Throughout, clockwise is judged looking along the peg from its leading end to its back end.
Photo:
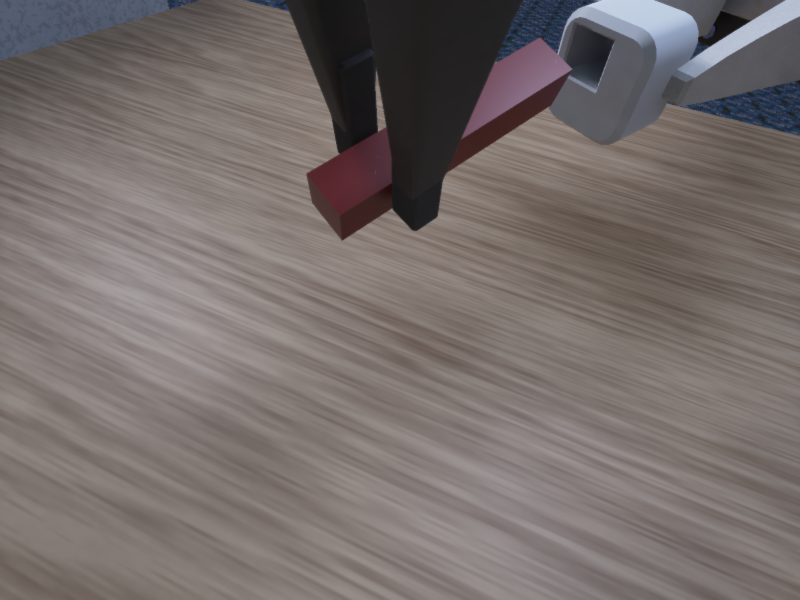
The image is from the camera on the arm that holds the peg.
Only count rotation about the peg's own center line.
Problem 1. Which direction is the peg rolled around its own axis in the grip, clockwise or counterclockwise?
Counterclockwise
